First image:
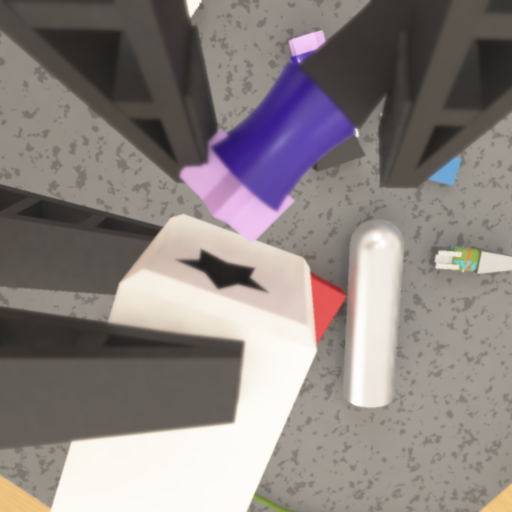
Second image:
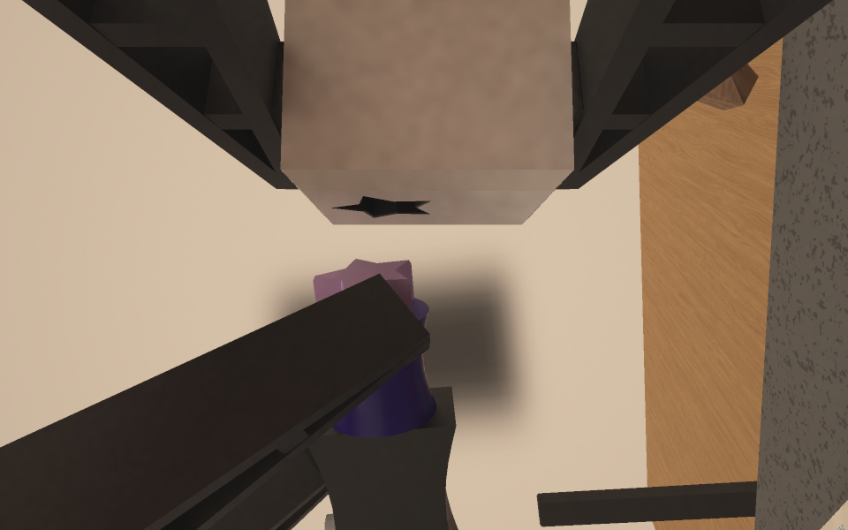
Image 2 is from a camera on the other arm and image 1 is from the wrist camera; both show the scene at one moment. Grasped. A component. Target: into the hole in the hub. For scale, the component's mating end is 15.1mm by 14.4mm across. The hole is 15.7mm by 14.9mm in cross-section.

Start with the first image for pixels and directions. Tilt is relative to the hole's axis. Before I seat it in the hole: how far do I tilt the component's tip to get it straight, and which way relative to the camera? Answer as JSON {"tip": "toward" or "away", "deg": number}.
{"tip": "away", "deg": 4.2}
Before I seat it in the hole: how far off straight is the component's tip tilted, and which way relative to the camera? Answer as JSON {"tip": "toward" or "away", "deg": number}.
{"tip": "toward", "deg": 4.2}
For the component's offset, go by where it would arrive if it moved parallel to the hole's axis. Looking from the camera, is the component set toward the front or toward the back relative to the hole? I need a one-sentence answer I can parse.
It is set toward the front.
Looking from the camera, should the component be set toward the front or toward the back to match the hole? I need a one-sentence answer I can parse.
It should be set toward the back.
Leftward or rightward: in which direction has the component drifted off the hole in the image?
Leftward
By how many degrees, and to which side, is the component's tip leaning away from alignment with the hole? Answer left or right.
24.0 degrees, left
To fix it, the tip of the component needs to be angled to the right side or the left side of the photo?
It needs to be angled to the right side.
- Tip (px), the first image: (216, 207)
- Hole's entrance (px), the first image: (224, 271)
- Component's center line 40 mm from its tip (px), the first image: (404, 12)
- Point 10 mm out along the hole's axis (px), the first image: (243, 216)
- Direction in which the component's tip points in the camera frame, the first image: [-0.71, 0.69, 0.16]
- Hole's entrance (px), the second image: (386, 208)
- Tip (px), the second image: (366, 272)
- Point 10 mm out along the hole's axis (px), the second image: (385, 272)
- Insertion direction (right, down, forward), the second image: [0.00, -0.99, 0.10]
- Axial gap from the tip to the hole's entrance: 10.4 mm
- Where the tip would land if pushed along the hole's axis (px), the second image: (367, 201)
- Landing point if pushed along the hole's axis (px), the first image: (196, 266)
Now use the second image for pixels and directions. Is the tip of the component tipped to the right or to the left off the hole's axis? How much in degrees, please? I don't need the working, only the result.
Left, 6.2 deg
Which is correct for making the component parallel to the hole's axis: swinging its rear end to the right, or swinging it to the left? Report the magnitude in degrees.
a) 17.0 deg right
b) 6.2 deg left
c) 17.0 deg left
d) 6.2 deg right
b
